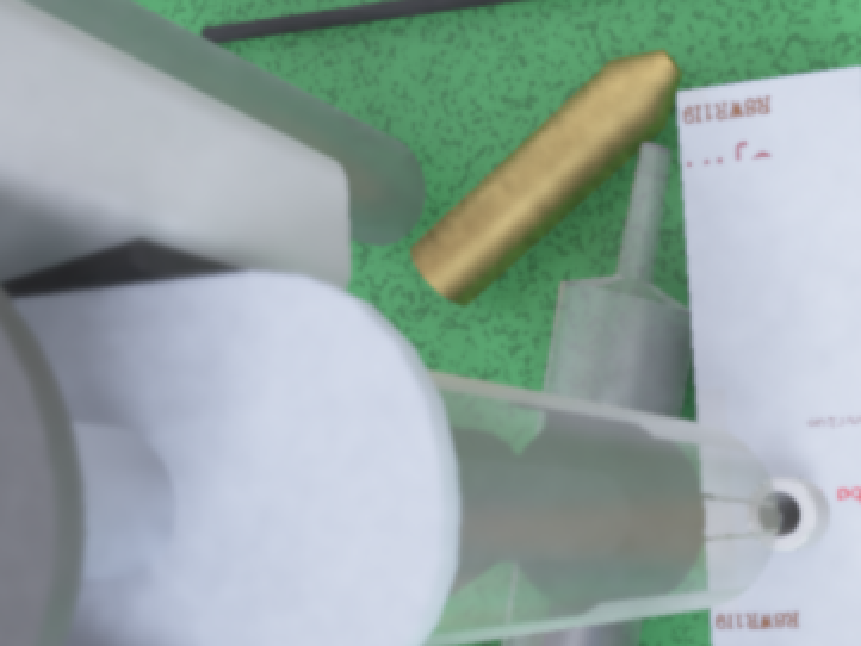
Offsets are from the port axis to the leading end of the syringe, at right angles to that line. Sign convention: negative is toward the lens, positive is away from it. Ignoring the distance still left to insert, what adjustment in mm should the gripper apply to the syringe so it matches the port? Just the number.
-1.2
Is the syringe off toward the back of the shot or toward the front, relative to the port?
Toward the back
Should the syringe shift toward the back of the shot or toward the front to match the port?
Toward the front
